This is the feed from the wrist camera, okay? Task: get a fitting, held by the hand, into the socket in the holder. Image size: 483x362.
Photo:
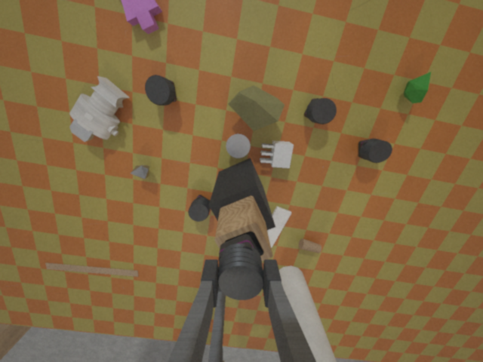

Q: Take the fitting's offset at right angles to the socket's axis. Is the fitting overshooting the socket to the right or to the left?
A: left
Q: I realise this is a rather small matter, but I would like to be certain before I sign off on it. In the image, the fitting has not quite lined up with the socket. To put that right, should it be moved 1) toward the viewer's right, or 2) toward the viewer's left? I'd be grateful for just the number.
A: 1
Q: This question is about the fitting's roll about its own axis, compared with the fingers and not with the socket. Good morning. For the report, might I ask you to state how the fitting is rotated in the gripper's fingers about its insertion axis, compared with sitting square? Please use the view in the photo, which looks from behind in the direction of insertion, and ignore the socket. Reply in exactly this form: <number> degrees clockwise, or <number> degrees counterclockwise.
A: 26 degrees counterclockwise
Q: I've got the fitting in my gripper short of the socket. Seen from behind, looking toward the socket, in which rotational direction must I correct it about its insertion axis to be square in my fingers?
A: Clockwise
